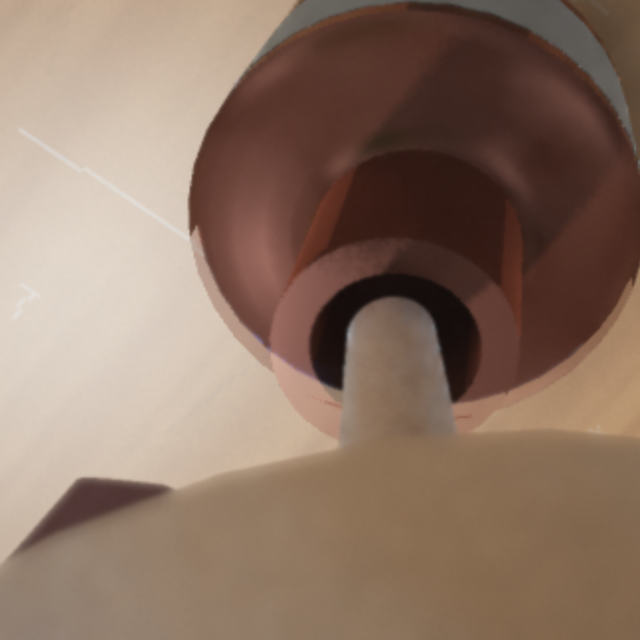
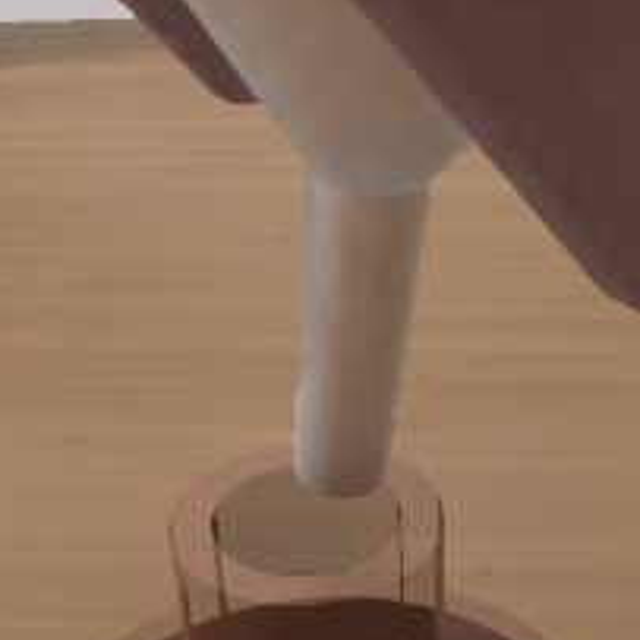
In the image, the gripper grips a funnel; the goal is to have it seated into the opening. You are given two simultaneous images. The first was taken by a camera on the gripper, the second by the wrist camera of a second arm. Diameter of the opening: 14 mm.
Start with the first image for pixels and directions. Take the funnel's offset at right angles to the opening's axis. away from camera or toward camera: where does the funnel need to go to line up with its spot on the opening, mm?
away from camera, 3 mm
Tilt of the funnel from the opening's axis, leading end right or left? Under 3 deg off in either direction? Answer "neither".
Left
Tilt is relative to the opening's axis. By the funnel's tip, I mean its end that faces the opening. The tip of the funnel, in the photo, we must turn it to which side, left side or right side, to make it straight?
right
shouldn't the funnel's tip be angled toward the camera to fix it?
yes
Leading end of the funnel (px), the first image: (391, 336)
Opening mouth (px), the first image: (396, 349)
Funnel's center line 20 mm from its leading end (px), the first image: (401, 485)
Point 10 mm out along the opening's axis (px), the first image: (381, 421)
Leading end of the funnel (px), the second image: (340, 468)
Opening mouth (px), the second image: (306, 518)
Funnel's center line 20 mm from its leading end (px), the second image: (364, 232)
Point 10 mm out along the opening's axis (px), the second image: (297, 401)
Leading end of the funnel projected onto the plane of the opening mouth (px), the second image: (342, 504)
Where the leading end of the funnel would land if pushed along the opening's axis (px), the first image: (396, 316)
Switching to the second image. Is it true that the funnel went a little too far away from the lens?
Yes
